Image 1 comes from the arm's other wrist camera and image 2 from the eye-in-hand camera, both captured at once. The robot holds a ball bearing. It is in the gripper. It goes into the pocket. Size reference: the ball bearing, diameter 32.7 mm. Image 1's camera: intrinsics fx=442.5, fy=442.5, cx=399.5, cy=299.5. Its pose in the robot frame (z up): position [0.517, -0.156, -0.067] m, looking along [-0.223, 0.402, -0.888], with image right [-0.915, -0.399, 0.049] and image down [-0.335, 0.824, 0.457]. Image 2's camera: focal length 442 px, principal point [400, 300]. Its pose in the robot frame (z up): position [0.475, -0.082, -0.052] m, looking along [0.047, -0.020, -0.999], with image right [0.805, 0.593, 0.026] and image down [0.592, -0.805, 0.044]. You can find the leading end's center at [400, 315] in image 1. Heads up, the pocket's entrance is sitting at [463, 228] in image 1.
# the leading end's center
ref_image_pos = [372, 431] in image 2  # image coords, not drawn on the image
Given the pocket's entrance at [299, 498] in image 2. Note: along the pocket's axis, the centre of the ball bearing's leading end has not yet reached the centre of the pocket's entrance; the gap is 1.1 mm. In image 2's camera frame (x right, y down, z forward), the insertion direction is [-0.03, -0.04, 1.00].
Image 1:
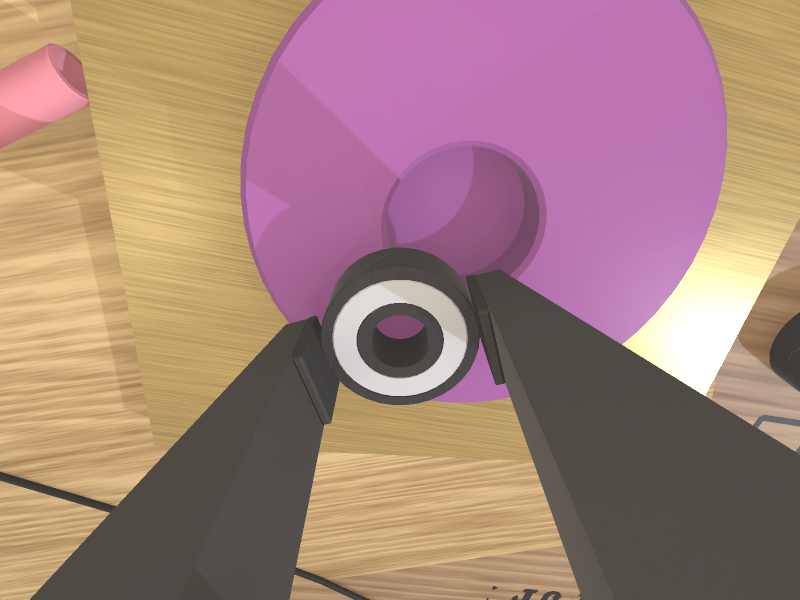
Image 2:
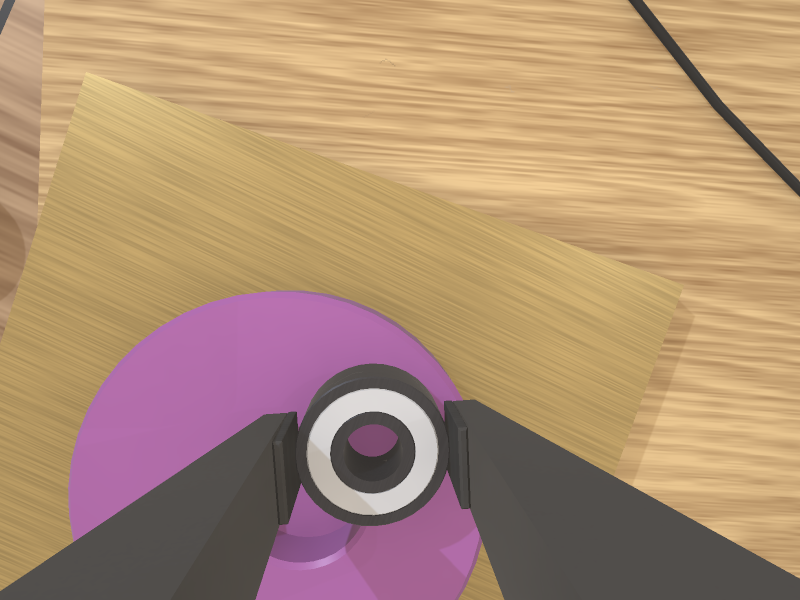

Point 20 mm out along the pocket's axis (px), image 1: [484, 264]
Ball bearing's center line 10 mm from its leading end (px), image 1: [400, 337]
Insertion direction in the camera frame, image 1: [-0.05, -0.46, 0.89]
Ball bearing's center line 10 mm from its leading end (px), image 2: [373, 449]
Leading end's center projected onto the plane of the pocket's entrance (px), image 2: [373, 429]
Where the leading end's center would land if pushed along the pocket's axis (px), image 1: [399, 313]
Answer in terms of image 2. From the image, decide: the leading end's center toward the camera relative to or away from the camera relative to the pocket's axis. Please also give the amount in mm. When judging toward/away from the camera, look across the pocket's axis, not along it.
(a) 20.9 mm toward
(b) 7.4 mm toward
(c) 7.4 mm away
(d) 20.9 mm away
a
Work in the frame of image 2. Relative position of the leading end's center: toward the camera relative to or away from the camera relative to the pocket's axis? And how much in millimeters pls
Toward, 20.9 mm
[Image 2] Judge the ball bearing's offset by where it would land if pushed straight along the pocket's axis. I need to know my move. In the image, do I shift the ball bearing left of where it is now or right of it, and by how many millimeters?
Left of it, 12.5 mm
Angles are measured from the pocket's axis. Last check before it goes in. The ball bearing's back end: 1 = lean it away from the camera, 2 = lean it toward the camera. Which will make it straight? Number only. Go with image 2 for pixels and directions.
2
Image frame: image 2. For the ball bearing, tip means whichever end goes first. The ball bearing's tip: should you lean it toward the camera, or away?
away
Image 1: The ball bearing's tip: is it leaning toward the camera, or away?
away
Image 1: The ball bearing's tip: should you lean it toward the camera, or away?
toward
